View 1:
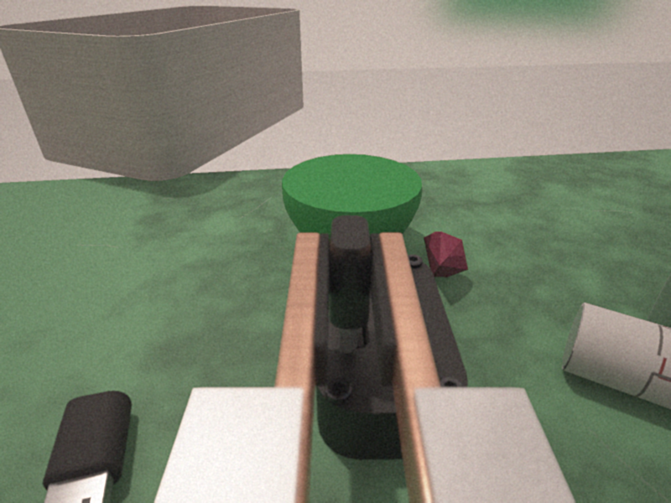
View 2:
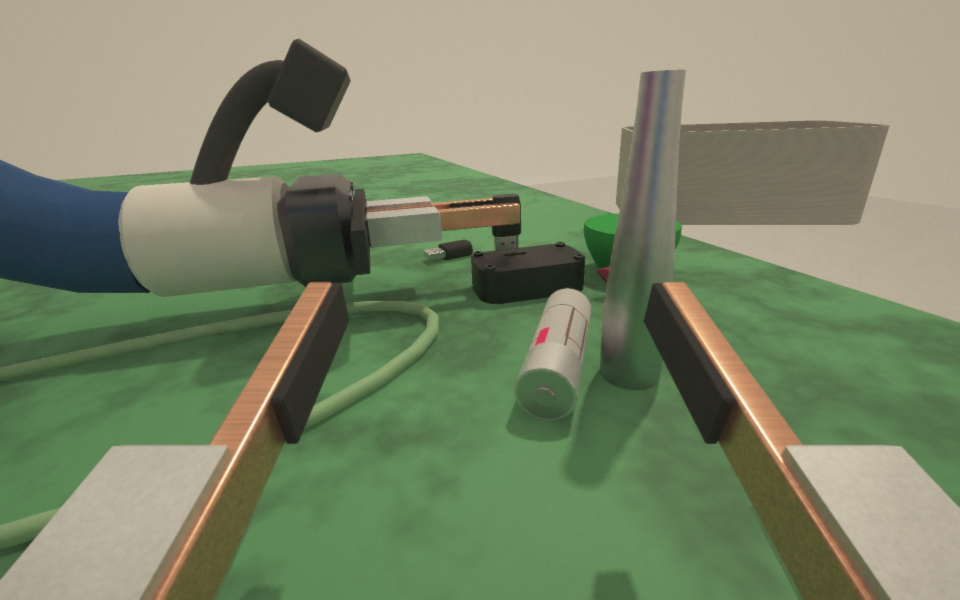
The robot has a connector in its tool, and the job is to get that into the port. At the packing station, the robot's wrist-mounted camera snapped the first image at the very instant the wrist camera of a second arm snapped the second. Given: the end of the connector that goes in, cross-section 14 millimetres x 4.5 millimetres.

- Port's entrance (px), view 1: [359, 329]
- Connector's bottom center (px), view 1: [347, 333]
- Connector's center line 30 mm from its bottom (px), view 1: [350, 236]
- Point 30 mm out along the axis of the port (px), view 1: [363, 236]
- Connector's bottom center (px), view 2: [506, 249]
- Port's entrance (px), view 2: [515, 254]
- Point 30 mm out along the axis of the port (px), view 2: [514, 203]
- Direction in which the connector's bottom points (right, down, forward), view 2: [0.04, 0.91, 0.40]
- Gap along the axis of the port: 0.3 cm
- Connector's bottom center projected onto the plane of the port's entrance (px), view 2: [506, 253]
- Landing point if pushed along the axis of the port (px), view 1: [347, 340]

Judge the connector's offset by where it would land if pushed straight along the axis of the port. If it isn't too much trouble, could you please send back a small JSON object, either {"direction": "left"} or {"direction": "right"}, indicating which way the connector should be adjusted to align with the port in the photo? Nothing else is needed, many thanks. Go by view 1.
{"direction": "right"}

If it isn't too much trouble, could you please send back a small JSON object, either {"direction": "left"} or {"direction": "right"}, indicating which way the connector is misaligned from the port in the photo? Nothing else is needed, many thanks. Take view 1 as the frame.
{"direction": "left"}

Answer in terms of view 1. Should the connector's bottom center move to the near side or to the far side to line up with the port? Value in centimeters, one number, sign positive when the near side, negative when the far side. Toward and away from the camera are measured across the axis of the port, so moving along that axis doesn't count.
-0.4

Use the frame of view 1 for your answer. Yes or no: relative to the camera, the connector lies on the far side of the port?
No

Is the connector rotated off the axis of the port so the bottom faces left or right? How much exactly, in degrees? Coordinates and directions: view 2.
0°

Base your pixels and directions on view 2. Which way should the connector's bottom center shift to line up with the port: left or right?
Right

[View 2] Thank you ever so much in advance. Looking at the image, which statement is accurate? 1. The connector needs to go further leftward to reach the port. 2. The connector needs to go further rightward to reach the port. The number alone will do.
2
